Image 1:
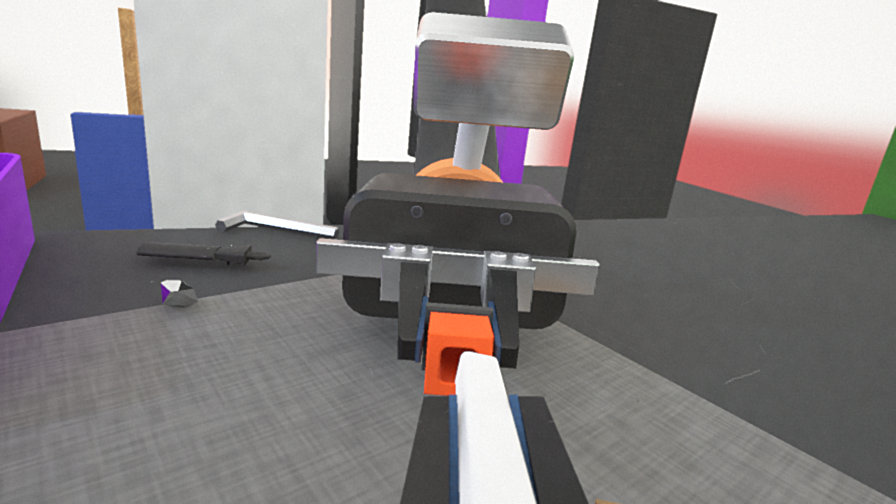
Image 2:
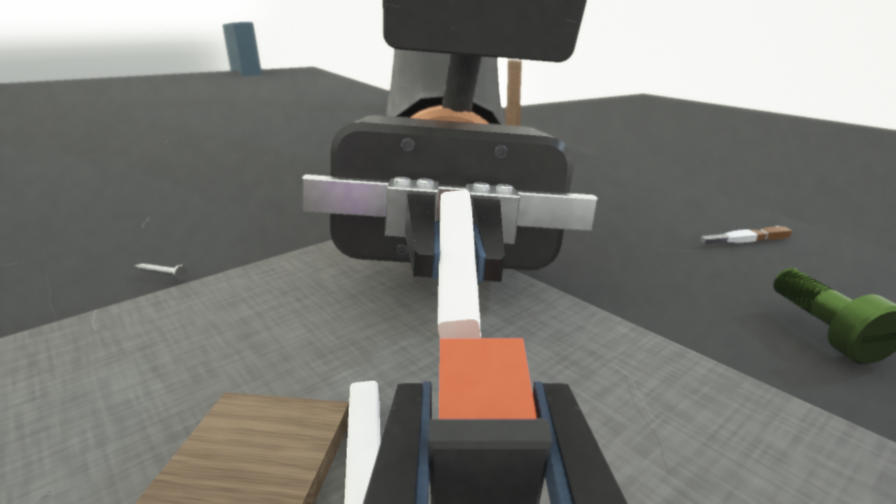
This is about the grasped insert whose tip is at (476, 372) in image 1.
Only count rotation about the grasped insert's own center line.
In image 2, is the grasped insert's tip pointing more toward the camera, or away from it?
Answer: toward
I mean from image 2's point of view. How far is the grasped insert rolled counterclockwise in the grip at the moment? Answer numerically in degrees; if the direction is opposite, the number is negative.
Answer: +12
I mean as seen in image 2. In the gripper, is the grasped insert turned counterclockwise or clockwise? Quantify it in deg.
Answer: counterclockwise, 12°
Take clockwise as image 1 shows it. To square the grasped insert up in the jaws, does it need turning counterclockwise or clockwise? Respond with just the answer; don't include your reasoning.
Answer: counterclockwise
